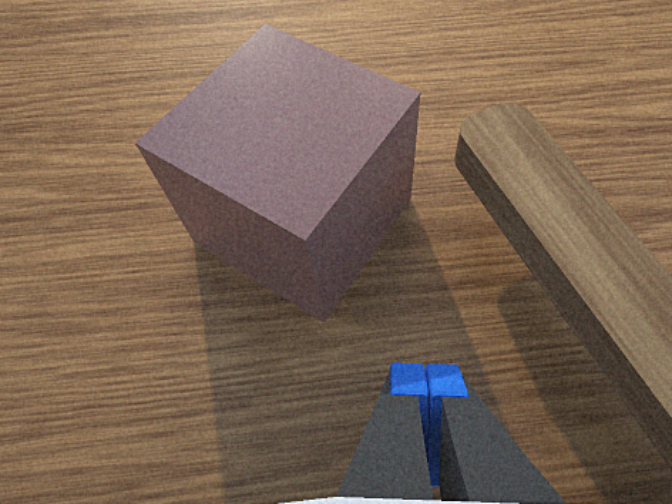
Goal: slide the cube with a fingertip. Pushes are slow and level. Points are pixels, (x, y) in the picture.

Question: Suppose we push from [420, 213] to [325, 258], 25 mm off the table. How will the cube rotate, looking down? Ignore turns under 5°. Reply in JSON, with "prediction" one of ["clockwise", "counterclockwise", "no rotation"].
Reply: {"prediction": "clockwise"}
